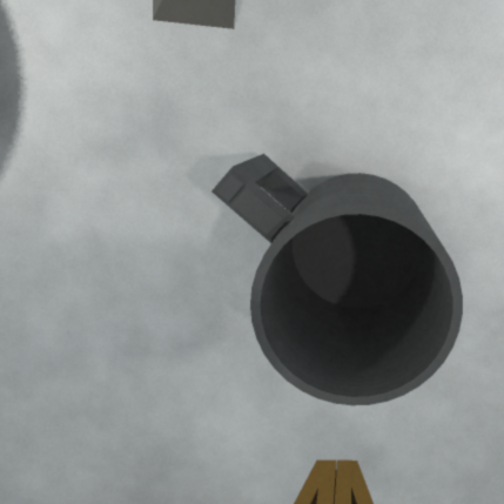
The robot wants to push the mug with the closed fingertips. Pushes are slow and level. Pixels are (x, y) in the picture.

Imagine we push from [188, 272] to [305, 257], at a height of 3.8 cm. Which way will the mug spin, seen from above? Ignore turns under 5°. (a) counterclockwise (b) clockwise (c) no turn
c
